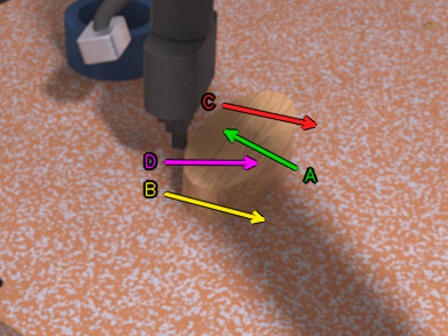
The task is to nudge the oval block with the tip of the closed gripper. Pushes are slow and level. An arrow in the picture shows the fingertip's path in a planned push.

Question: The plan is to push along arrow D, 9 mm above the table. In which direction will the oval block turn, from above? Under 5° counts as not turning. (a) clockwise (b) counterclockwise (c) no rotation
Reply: b
